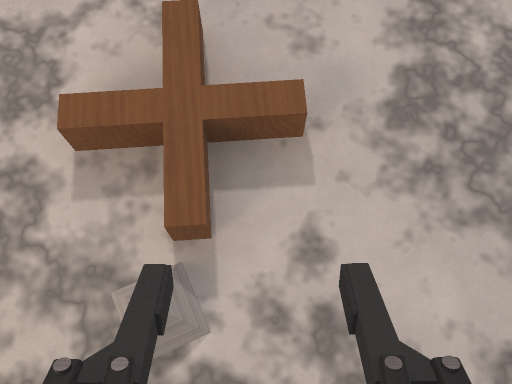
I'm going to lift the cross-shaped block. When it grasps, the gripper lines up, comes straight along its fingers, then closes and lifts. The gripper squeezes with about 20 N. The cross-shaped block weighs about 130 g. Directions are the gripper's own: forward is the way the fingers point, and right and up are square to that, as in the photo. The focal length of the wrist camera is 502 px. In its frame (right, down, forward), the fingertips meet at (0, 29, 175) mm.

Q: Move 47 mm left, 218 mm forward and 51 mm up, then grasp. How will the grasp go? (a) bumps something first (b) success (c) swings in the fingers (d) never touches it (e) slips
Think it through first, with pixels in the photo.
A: Open fingertips: (142, 4) and (228, 3)
Their height above the table: 30 mm
Way in: clear.
The fingers overlap it by 11 mm from their tips.
Width at the pads: 24 mm
Once gripped, the pads press on it head-on.
Weight: about 130 g
Center of mass: (185, 116)
The pads can hold that.
Answer: b

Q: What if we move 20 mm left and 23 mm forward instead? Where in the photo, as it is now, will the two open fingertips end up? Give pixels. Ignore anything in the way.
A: (128, 237) and (278, 236)
